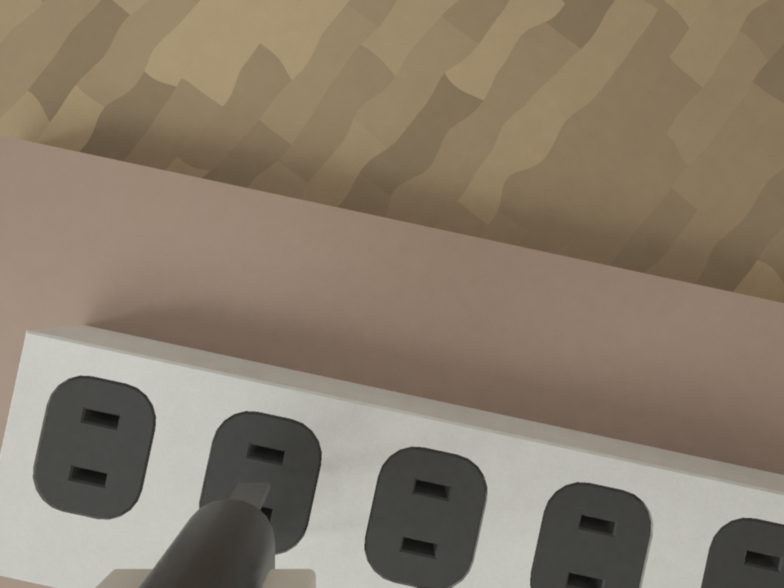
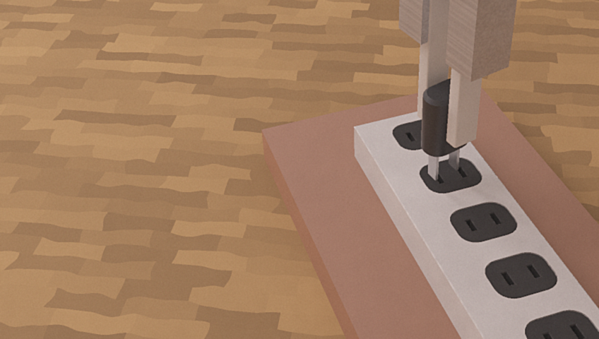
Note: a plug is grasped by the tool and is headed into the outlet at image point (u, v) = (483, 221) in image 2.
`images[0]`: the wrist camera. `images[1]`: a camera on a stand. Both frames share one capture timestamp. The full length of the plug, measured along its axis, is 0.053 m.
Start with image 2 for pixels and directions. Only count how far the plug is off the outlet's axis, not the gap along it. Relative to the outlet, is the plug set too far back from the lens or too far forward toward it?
Too far back from the lens, 28.3 mm.

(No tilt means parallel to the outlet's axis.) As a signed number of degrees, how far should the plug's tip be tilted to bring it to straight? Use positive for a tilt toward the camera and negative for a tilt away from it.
+4°

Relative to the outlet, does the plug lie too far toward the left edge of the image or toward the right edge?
It lies too far toward the left edge.

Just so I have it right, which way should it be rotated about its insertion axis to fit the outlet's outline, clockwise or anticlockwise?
Clockwise
